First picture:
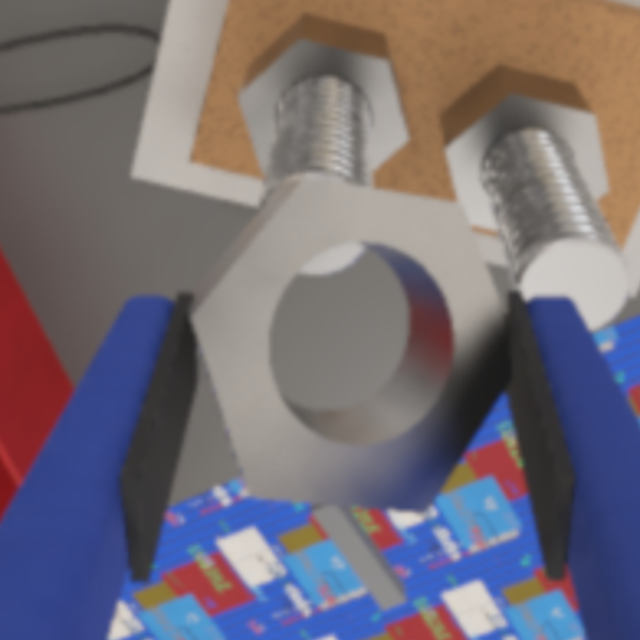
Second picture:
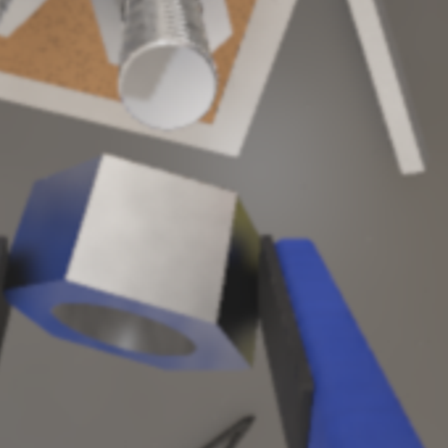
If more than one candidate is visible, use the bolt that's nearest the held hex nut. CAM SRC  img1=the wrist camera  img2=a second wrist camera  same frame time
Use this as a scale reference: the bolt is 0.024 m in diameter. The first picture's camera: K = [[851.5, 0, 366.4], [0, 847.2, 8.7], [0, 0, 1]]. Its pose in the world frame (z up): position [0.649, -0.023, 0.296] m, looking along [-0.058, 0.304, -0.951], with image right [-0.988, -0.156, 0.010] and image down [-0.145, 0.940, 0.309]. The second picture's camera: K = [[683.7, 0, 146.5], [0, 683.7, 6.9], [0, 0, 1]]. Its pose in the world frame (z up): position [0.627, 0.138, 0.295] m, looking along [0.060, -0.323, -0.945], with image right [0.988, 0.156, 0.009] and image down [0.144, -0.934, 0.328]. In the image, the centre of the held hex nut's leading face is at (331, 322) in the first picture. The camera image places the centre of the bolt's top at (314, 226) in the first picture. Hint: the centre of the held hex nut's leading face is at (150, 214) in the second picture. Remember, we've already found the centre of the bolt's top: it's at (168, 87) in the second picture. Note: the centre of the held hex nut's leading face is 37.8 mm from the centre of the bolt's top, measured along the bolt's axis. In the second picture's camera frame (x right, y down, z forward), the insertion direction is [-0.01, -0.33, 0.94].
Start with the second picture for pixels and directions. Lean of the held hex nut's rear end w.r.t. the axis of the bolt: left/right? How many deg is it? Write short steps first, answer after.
Leading end at (150, 214)
20 mm back along its center line: (123, 328)
If it were straight, that would be at (152, 293)
The difference has a component of 32.9 px left
At about 6.23 px/mm, that's 32.9 / 6.23 = 5.3 mm
Its rear end leans asin(5.3 / 20) = 15° that way, so its leading end points right
Final answer: 15° left
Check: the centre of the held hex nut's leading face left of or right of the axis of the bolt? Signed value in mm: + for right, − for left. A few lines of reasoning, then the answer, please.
Leading end at (150, 214), bolt at (168, 87)
Gap along the axis ≈ 37.8 mm
Pushed straight on, it lands at (148, 115)
Its miss has a component of 21.0 px left
Scale that way ≈ 4.28 px/mm
Offset = 21.0 / 4.28 = 4.9 mm
Final answer: -4.9
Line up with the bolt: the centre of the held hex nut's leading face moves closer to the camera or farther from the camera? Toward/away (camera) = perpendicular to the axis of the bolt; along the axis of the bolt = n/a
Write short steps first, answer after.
The second picture: leading end at (150, 214), bolt at (168, 87)
The first picture: leading end at (331, 322), bolt at (314, 226)
Let g be the gap along the axis, d the offset away from the second picture's camera, and s the offset to the right in the second picture
s ≈ -4.9 mm
In the second picture it looks 22.7 mm out along the axis: 0.44 g + 0.9 d + 0.03 s = 22.7
In the first picture it looks 13.8 mm out along the axis: 0.54 g - 0.83 d + 0.13 s = 13.8
Solving: g = 37.5 mm, d = 7.0 mm
Final answer: Closer
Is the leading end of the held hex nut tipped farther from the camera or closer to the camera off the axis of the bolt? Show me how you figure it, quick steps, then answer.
If it were straight, the held hex nut would be seen about 36° from end-on
It's seen about 68° from end-on
Its rear end leans 68 - 36 = 32° farther from the camera, so its leading end points closer to the camera
Final answer: Closer
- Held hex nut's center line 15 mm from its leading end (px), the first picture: (354, 335)
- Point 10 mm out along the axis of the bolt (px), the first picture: (311, 256)
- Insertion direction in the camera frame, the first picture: [-0.01, -0.31, 0.95]
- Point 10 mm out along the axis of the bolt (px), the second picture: (169, 107)
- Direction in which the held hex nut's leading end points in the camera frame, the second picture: [0.23, -0.76, 0.61]
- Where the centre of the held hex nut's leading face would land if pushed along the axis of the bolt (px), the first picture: (337, 193)
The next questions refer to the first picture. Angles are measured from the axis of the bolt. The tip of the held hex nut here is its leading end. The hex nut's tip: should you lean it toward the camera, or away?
toward
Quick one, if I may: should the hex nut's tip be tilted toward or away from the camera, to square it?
Toward
